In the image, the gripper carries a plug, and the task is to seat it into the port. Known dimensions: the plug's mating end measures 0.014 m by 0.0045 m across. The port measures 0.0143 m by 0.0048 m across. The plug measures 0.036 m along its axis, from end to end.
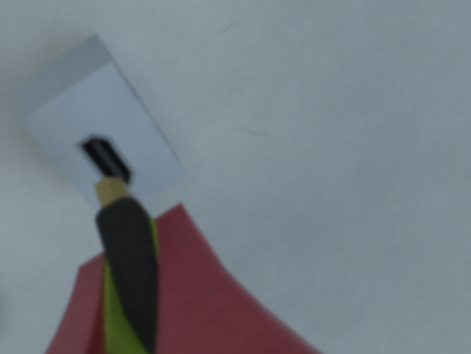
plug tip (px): (123, 200)
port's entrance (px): (109, 162)
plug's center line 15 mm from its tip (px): (144, 257)
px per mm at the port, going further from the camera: 4.1
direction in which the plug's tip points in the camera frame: [-0.22, -0.57, 0.79]
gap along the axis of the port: 14.4 mm
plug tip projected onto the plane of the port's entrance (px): (106, 157)
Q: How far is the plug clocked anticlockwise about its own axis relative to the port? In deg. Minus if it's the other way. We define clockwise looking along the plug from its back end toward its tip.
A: 1.4
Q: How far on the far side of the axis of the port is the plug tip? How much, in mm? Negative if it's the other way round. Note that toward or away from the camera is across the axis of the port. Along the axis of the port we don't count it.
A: -1.6
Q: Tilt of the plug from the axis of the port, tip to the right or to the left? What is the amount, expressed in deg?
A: right, 1.1°
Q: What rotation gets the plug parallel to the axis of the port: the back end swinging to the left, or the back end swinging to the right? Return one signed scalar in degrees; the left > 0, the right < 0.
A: -1.1
